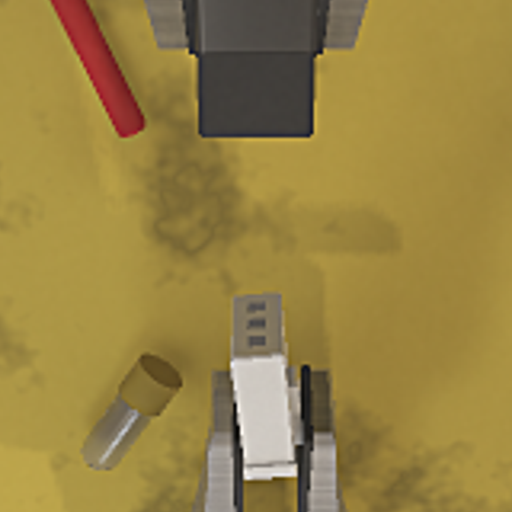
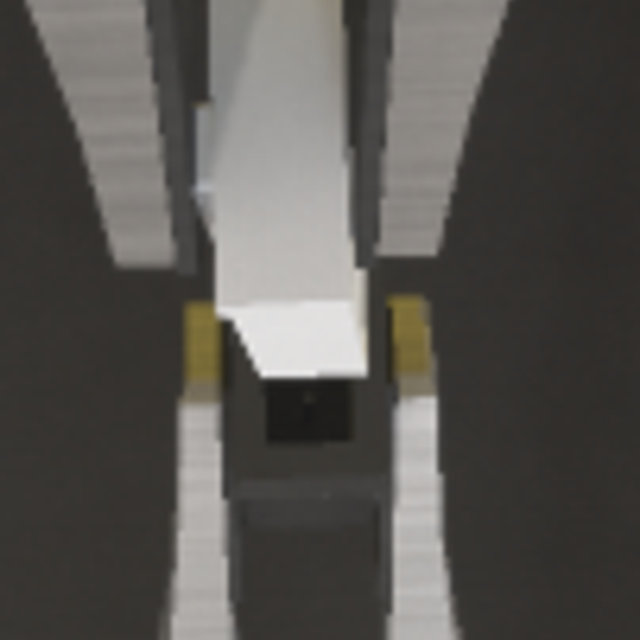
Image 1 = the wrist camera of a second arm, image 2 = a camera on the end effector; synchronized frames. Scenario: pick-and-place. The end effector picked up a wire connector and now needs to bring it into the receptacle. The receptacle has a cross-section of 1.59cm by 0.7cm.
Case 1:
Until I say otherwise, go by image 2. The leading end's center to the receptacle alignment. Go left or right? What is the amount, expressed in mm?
0.0 mm
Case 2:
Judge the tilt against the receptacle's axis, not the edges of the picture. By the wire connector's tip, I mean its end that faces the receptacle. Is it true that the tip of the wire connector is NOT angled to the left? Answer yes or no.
yes
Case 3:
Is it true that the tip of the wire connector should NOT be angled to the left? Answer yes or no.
no
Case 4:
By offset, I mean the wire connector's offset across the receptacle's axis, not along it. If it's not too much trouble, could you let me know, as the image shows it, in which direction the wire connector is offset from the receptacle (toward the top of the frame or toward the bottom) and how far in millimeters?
Toward the bottom of the frame, 2.0 mm
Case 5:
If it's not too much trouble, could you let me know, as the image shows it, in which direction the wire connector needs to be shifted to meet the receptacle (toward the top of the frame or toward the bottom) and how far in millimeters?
Toward the top of the frame, 2.0 mm
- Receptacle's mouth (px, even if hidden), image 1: [256, 102]
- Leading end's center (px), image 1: [256, 323]
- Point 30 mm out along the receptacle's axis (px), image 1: [256, 321]
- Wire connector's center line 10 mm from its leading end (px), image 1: [263, 384]
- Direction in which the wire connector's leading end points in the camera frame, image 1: [-0.10, -0.80, -0.59]
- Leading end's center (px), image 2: [311, 251]
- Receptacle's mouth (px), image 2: [307, 340]
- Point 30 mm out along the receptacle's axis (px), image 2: [311, 215]
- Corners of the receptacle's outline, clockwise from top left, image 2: [260, 238], [350, 235], [354, 442], [265, 445]
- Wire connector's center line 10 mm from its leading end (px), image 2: [296, 199]
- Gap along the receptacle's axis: 29.1 mm
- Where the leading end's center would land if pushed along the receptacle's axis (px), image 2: [307, 365]
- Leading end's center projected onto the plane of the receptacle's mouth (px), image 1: [256, 108]
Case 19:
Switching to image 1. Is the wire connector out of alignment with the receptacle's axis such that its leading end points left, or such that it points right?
Left
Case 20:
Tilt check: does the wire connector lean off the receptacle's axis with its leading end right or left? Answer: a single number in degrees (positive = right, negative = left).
-5.7
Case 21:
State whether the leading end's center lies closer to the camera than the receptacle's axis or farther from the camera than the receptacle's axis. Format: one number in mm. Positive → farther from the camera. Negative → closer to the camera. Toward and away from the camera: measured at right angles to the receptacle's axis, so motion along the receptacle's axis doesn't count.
-2.0
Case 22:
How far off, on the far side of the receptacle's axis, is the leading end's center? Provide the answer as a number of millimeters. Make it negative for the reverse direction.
-2.0
